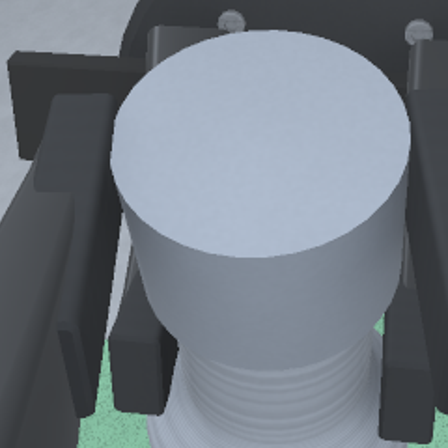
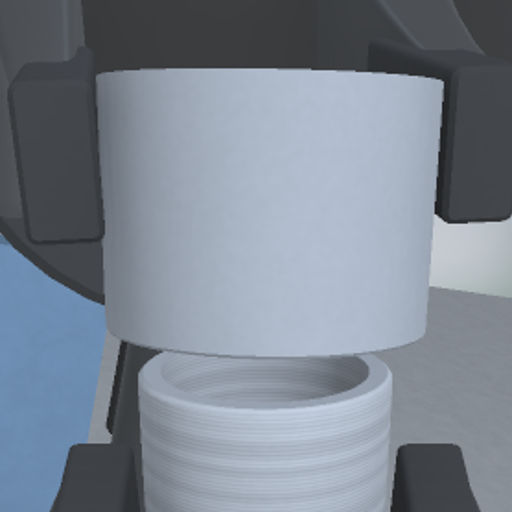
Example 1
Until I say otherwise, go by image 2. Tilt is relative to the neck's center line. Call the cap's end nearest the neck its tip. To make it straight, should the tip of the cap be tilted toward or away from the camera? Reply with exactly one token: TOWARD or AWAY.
AWAY
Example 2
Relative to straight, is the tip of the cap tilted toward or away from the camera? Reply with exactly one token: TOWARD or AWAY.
TOWARD
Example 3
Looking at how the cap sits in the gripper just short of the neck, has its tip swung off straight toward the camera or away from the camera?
Its tip has swung 5° toward the camera.
